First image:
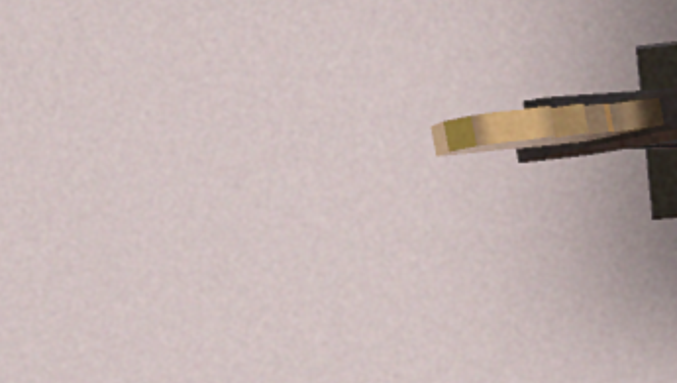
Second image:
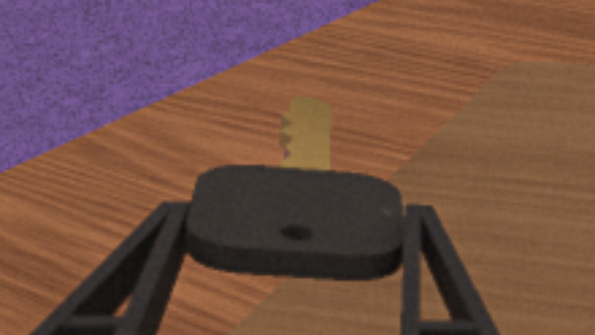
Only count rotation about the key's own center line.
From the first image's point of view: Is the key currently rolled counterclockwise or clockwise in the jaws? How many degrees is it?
counterclockwise, 5 degrees
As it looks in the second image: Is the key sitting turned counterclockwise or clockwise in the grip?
clockwise
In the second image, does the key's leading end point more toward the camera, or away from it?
away
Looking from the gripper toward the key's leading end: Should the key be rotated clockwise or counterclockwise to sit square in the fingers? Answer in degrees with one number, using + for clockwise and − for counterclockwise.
-5
